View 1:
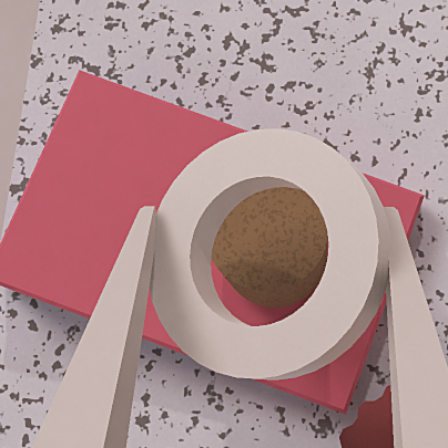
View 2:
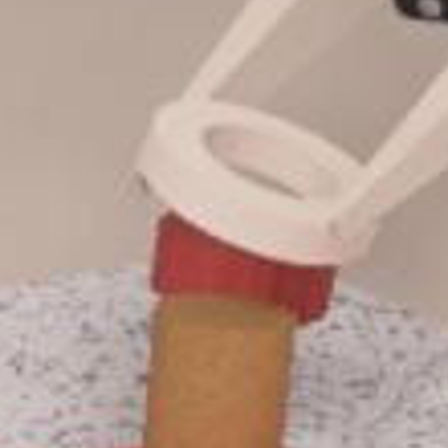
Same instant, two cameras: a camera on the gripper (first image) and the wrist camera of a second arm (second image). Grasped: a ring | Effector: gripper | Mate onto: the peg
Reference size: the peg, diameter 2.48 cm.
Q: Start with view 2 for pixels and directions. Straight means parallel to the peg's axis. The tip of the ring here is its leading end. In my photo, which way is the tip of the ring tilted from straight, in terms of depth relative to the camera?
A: Away from the camera
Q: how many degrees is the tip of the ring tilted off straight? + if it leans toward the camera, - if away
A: -14°
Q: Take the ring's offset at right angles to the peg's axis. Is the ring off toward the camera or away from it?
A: away
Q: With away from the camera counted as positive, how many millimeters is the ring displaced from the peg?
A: 8.6 mm
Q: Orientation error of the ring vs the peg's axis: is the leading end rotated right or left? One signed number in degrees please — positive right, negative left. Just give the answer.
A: -16
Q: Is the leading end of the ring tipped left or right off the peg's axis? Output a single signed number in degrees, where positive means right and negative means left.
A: -16
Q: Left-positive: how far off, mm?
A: -2.8 mm
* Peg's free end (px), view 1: (266, 229)
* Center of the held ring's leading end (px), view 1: (275, 257)
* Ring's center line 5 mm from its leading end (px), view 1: (264, 252)
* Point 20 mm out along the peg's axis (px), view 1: (259, 208)
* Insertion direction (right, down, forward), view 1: [-0.04, 0.19, 0.98]
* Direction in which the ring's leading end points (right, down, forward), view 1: [0.33, 0.20, 0.92]
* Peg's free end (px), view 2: (225, 311)
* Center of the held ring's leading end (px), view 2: (253, 198)
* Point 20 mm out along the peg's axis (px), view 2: (237, 197)
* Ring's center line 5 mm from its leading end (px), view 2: (264, 174)
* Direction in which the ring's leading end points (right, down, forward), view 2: [-0.32, 0.80, 0.50]
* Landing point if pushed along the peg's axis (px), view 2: (242, 301)
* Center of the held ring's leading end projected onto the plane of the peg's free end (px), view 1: (280, 271)
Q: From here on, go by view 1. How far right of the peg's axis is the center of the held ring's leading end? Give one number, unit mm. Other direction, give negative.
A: +2.9
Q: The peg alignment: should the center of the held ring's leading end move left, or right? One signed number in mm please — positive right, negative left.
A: -2.9
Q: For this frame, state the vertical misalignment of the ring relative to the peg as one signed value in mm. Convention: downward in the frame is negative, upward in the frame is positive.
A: -8.6 mm
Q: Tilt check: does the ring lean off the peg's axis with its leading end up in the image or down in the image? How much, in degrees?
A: Down, 1°
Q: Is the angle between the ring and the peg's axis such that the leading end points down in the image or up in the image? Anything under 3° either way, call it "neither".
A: neither
